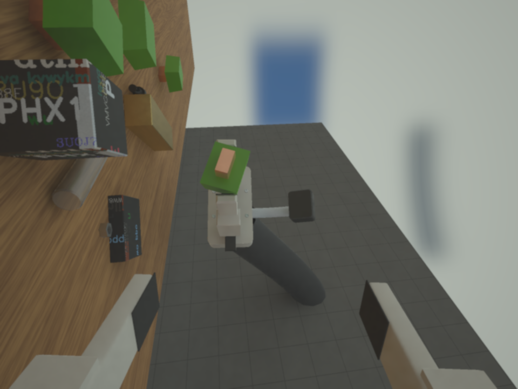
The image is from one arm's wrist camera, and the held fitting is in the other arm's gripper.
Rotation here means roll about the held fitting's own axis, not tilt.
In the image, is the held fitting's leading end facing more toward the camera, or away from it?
toward

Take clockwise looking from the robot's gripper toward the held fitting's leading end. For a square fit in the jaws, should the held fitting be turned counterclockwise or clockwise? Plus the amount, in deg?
clockwise, 18°
